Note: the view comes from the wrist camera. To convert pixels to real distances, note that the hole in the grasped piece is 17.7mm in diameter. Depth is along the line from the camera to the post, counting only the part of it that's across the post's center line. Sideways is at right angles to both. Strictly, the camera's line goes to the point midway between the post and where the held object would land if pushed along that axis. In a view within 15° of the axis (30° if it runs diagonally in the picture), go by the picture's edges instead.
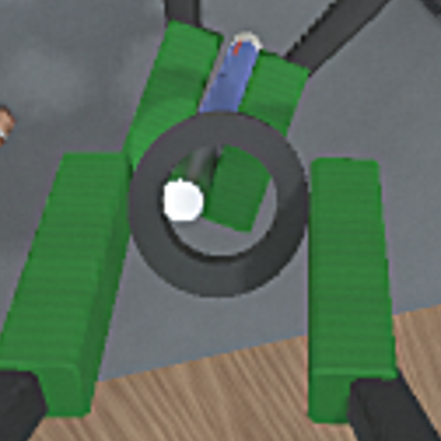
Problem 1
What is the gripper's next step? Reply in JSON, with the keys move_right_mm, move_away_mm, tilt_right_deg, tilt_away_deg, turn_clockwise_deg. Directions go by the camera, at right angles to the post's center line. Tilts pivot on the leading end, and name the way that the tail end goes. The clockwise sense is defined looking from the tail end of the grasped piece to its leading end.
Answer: {"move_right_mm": -6.1, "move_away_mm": 10.4, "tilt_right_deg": 2, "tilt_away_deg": 16, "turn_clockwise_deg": 0}
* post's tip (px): (181, 201)
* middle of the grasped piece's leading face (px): (221, 198)
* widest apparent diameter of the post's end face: 43 px
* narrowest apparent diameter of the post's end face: 39 px
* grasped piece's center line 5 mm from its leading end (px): (218, 204)
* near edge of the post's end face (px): (188, 182)
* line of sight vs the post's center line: 27.6 degrees
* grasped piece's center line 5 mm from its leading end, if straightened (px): (216, 212)
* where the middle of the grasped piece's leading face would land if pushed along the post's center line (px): (232, 160)
